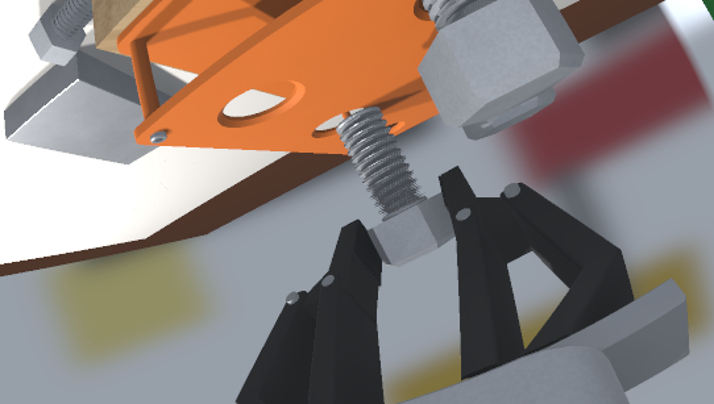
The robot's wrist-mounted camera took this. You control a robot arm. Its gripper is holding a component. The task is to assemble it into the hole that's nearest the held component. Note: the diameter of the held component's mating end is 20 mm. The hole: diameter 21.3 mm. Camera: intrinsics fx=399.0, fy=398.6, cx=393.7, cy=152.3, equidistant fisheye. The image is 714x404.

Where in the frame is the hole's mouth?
[341, 123]
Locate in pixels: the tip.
[357, 118]
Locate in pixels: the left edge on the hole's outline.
[316, 134]
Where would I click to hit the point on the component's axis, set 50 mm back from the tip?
[417, 233]
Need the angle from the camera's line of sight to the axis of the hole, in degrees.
75 degrees
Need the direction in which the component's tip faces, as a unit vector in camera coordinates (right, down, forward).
[-0.46, -0.88, 0.15]
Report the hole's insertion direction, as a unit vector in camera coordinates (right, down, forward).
[-0.41, -0.90, 0.14]
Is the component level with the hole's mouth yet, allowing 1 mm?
Yes
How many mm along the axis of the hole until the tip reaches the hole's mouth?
0.6 mm
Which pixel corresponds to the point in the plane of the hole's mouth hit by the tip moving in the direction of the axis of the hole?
[356, 117]
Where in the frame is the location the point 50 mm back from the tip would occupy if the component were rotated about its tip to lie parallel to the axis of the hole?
[410, 236]
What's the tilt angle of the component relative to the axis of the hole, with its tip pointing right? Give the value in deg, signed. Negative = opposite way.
-3
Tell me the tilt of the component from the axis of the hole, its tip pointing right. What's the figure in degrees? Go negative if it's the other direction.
-3
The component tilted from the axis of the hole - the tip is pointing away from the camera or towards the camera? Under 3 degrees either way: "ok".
ok
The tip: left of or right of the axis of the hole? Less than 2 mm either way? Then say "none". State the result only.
Right
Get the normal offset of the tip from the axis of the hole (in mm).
6.6 mm
